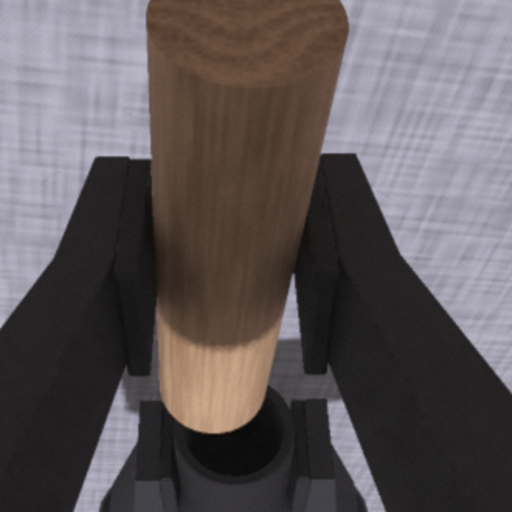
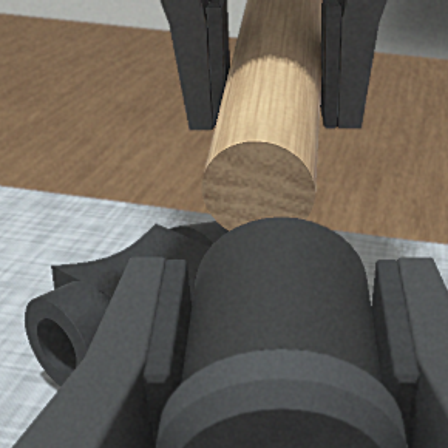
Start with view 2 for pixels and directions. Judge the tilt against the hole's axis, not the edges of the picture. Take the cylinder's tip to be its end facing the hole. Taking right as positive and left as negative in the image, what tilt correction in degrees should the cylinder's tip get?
3°

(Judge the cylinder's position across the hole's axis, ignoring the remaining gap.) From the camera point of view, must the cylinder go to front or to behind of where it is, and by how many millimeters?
To behind, 1.7 mm

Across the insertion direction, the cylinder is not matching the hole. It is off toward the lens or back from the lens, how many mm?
Toward the lens, 1.7 mm.

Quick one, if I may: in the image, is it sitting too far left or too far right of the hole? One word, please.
left

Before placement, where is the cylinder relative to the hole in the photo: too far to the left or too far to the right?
It's too far to the left.

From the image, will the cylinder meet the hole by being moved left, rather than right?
No

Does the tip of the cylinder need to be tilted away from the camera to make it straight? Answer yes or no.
no

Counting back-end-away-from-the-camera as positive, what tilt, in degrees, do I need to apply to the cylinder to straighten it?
3 degrees

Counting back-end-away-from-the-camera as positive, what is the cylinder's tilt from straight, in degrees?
-3 degrees
